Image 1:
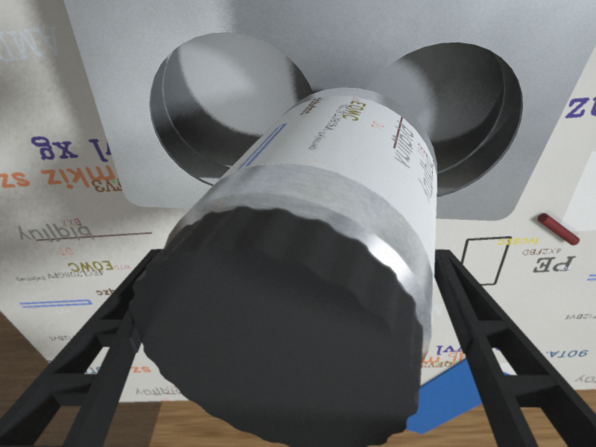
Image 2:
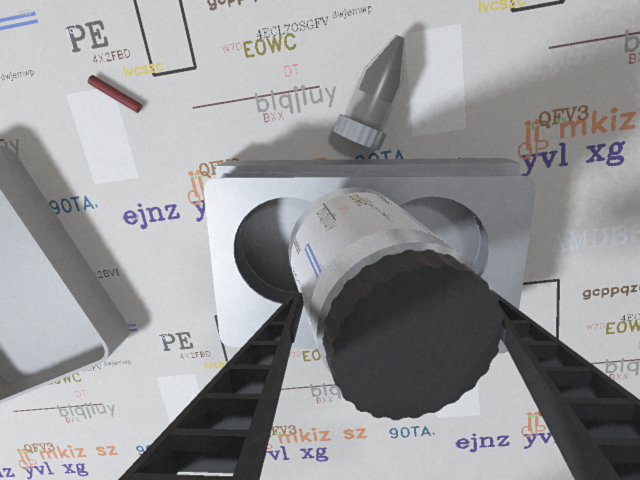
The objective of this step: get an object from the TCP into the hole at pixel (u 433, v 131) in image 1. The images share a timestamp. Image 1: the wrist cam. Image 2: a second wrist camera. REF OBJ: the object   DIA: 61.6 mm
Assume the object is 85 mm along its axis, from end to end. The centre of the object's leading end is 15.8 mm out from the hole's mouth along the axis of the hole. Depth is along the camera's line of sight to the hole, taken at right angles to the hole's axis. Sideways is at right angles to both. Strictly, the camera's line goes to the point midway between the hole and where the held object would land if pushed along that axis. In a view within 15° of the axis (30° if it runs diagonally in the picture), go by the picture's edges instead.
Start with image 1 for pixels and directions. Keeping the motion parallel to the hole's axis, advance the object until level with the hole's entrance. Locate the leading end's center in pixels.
[344, 151]
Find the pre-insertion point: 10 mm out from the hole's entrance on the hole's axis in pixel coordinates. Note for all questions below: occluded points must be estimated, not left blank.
[440, 144]
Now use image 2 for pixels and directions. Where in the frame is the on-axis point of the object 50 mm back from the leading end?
[382, 294]
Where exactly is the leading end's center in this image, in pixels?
[348, 246]
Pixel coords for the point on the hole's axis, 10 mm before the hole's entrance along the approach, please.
[287, 259]
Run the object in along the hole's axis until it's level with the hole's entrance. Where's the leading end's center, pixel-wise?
[349, 236]
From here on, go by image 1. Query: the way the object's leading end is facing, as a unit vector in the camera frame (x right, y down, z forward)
[0.29, -0.55, 0.78]
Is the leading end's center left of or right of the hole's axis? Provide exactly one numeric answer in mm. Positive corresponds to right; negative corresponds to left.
-33.7
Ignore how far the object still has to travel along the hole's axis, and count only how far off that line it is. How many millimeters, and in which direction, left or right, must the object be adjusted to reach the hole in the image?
33.7 mm, right
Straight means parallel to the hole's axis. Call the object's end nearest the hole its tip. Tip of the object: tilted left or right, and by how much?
Right by 12.5°
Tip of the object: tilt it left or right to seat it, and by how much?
Left by 12.5°
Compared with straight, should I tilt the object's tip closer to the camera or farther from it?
Closer to the camera.
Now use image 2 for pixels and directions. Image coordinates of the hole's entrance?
[289, 253]
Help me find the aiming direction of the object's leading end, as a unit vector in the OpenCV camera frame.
[-0.20, -0.37, 0.91]
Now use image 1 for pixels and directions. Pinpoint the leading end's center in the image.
[347, 172]
